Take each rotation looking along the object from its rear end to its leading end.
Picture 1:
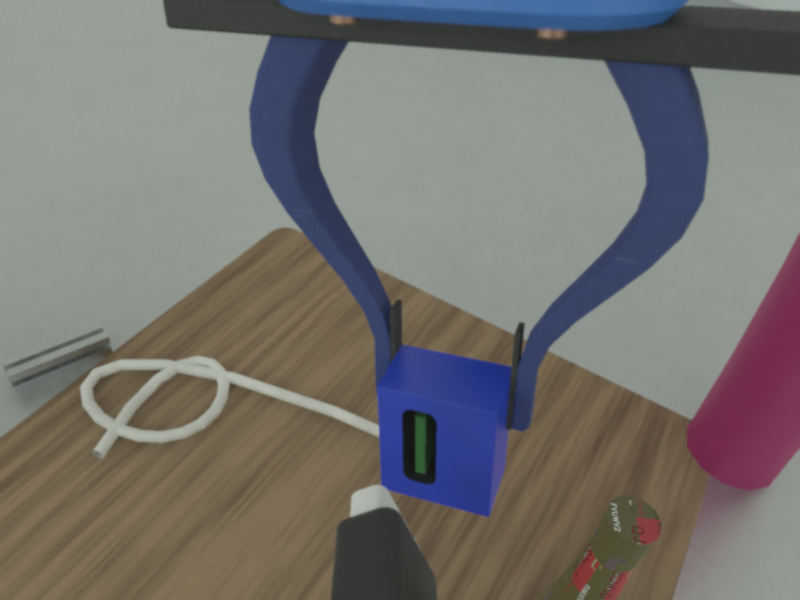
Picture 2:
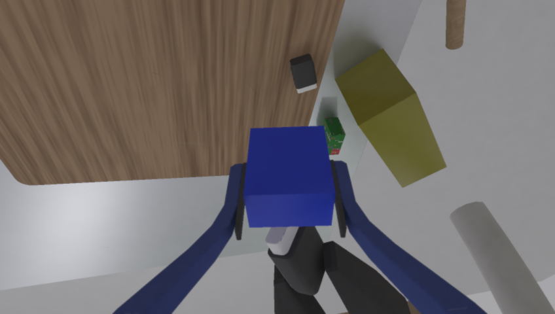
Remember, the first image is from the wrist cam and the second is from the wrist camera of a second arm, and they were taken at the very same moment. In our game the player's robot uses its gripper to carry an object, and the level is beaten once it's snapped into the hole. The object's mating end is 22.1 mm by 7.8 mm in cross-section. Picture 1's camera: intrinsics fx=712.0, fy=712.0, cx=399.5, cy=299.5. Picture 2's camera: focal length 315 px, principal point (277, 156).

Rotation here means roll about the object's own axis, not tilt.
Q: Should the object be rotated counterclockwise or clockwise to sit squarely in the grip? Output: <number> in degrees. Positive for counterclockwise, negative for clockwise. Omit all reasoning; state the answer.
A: -23

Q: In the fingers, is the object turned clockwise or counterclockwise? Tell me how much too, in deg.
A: Counterclockwise, 23 degrees

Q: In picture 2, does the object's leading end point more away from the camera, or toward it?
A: Toward
